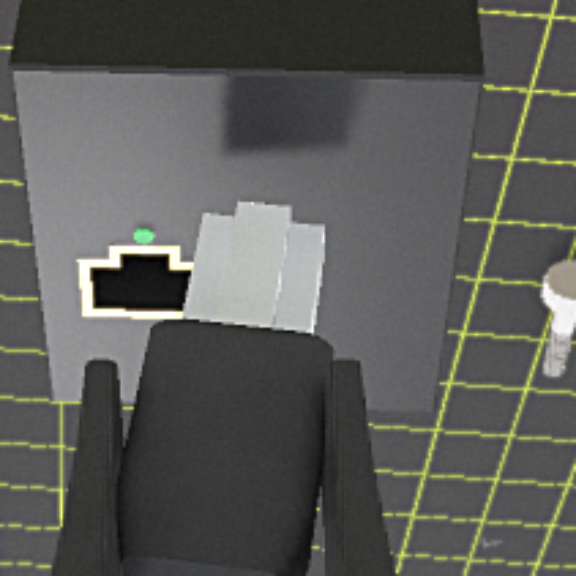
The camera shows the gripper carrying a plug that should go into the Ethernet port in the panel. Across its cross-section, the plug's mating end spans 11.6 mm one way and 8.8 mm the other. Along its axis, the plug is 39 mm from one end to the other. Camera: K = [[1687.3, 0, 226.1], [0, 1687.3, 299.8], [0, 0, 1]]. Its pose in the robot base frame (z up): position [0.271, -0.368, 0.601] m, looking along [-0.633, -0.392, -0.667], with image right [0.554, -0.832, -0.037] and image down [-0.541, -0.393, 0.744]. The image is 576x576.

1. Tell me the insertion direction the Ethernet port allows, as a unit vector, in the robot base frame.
[0.00, 0.00, -1.00]
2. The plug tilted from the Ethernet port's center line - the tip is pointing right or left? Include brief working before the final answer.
Tip at (264, 240)
30 mm back along its center line: (218, 504)
If it were straight, that would be at (256, 496)
The difference has a component of 36.9 px left
At about 11.8 px/mm, that's 36.9 / 11.8 = 3.1 mm
Its rear end leans asin(3.1 / 30) = 6° that way, so its tip points right
Answer: Right
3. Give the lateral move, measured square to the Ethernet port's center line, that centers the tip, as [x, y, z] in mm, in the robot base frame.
[-19.7, 1.7, 0.0]
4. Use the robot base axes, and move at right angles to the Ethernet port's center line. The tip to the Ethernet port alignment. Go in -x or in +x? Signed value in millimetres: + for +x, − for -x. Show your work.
Move right ≈ -11.5 mm, along [0.51, -0.86, 0.00]
Move away from the camera ≈ 16.1 mm, along [-0.86, -0.51, 0.00]
x: -11.5 × 0.51 + 16.1 × -0.86 = -19.7 mm
Answer: -19.7
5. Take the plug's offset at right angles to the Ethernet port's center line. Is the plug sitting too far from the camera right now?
No
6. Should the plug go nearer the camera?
No
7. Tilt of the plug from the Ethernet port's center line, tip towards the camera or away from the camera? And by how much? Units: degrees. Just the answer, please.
Towards, 3°
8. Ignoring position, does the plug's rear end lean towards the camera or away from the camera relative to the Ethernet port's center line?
Away
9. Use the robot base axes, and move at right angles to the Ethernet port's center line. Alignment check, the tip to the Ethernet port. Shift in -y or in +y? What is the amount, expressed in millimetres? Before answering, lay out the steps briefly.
Move right ≈ -11.5 mm, along [0.51, -0.86, 0.00]
Move away from the camera ≈ 16.1 mm, along [-0.86, -0.51, 0.00]
y: -11.5 × -0.86 + 16.1 × -0.51 = 1.7 mm
Answer: +y, 1.7 mm
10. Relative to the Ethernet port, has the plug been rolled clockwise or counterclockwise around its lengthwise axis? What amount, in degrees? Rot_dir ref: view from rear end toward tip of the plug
0°
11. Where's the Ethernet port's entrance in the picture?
(147, 289)
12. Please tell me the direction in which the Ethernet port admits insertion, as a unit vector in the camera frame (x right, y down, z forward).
[0.04, -0.74, 0.67]
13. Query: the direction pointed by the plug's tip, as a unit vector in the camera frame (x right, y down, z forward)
[0.14, -0.77, 0.62]
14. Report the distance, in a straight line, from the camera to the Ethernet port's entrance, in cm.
17.9 cm
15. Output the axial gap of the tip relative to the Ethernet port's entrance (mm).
7.2 mm
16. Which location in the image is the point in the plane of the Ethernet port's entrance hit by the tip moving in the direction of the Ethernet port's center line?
(265, 188)
